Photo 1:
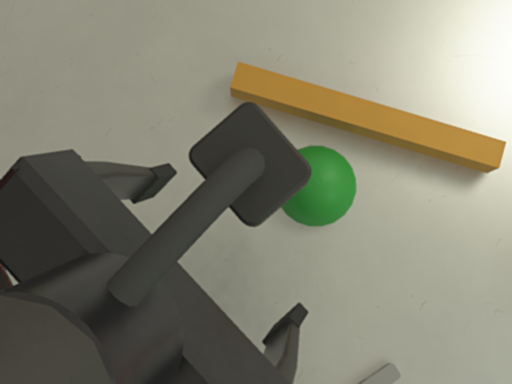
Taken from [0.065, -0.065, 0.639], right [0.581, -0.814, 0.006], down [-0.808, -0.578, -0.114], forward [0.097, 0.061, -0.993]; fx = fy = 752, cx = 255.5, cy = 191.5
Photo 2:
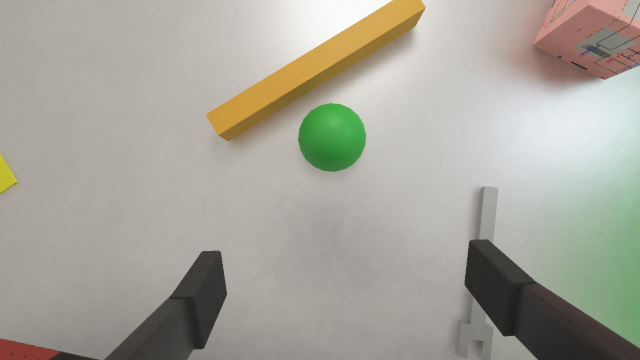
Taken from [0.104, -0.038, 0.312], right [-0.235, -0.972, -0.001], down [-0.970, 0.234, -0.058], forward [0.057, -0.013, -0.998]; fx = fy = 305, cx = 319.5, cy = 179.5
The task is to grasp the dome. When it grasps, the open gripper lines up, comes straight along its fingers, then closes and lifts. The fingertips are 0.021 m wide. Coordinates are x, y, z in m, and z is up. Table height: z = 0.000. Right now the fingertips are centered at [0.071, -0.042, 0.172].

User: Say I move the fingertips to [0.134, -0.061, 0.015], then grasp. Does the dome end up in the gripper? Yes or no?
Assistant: No

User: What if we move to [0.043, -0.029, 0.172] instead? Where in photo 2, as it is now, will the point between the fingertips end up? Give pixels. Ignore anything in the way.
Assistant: [332, 337]

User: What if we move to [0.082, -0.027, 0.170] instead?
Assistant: [307, 250]

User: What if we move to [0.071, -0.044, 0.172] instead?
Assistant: [349, 267]

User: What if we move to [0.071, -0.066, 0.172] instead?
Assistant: [397, 255]

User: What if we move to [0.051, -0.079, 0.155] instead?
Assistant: [423, 280]

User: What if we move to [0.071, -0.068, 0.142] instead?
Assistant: [388, 244]

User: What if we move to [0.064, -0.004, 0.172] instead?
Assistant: [267, 302]

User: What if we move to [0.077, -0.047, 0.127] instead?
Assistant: [345, 237]
